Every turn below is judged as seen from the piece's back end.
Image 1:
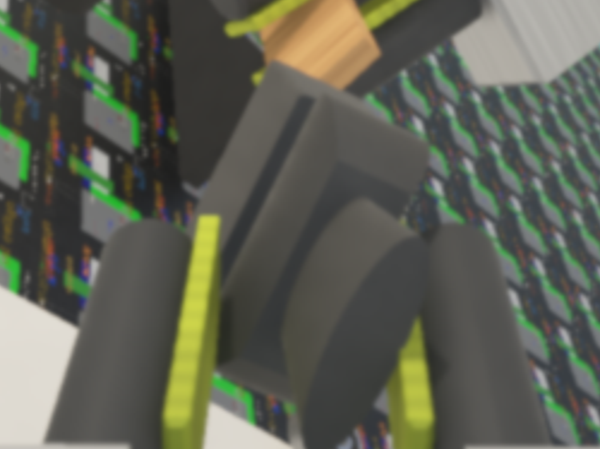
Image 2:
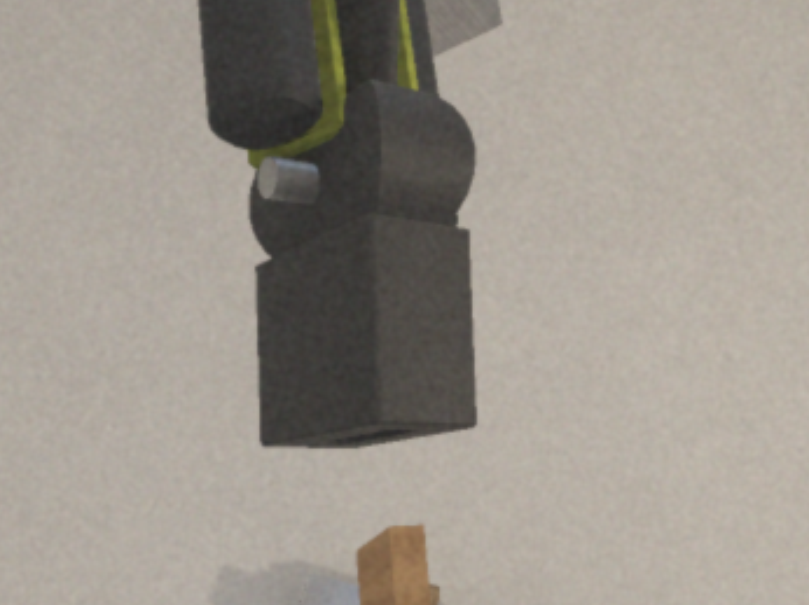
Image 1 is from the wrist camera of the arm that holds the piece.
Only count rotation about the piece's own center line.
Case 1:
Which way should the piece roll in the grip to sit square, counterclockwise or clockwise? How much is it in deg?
counterclockwise, 26°
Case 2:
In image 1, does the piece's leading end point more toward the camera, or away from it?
away
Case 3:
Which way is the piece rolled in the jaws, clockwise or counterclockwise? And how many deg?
clockwise, 26°
